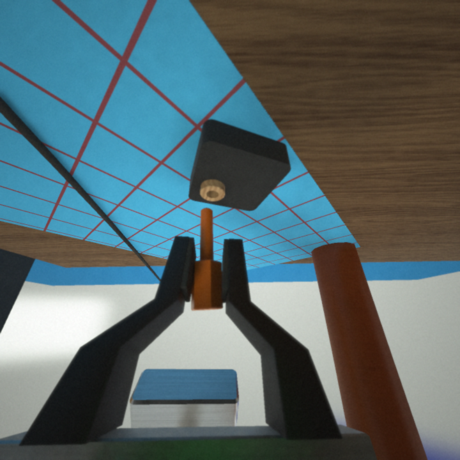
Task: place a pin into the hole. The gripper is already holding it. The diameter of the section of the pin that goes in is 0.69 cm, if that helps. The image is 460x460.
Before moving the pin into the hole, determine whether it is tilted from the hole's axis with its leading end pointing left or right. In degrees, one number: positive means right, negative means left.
-2
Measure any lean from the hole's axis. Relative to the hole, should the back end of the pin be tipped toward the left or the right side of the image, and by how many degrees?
Toward the left side, 2 degrees
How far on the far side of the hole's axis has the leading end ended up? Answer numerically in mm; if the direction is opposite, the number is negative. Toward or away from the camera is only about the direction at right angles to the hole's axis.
3
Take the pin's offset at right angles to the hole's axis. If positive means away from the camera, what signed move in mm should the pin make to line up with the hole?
-3 mm
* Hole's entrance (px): (212, 194)
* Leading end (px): (206, 210)
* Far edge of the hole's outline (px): (212, 198)
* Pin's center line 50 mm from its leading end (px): (206, 304)
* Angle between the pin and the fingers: 14°
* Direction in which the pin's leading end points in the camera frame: [-0.06, -0.90, 0.43]
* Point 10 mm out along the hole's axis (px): (212, 209)
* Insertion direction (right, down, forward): [-0.01, -0.90, 0.43]
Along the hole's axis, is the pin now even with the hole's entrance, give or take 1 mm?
No
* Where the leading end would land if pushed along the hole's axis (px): (207, 197)
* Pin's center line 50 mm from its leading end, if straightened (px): (202, 304)
